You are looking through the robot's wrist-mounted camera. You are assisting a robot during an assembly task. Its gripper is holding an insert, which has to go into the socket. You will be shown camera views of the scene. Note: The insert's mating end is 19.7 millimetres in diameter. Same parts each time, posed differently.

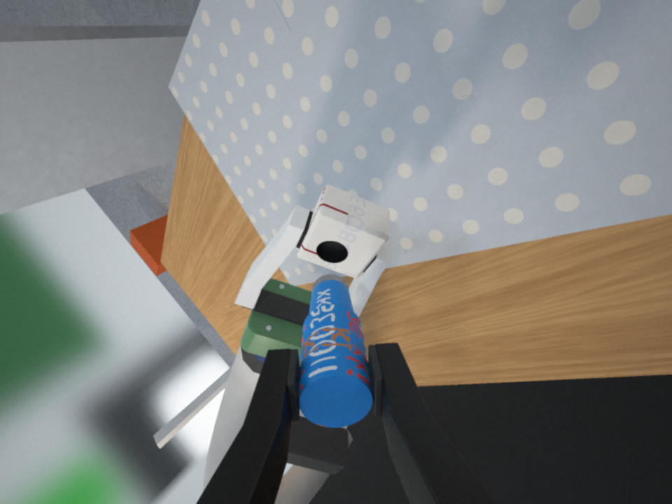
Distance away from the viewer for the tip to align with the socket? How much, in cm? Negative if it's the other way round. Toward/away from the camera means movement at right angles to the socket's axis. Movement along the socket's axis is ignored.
0.4

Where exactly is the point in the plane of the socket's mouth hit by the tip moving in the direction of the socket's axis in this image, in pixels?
(337, 248)

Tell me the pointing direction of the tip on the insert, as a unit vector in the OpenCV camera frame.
[-0.04, -0.41, 0.91]

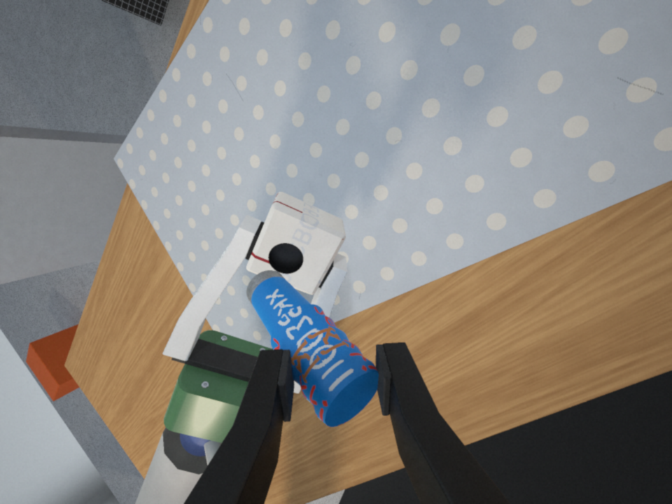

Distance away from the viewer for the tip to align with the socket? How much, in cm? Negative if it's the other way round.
-0.4

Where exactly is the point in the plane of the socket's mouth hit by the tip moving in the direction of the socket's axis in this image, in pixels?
(272, 261)

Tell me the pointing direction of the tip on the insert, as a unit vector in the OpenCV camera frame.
[-0.58, -0.46, 0.67]

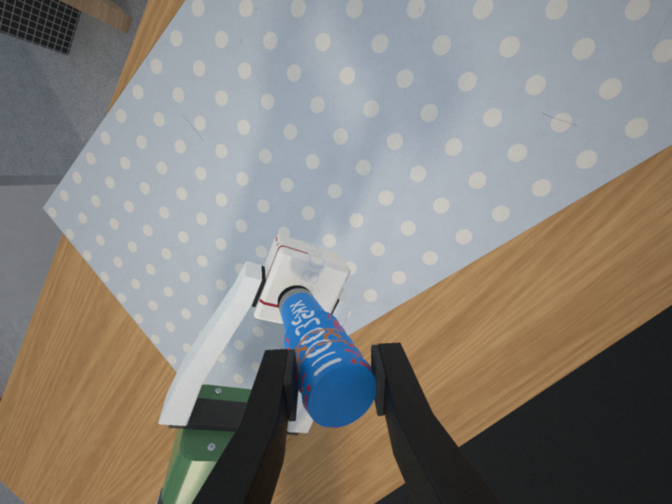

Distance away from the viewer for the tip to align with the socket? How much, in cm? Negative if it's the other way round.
0.4

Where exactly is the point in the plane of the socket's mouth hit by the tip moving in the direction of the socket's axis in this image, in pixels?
(294, 295)

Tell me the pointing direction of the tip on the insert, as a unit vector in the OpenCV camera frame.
[-0.33, -0.27, 0.91]
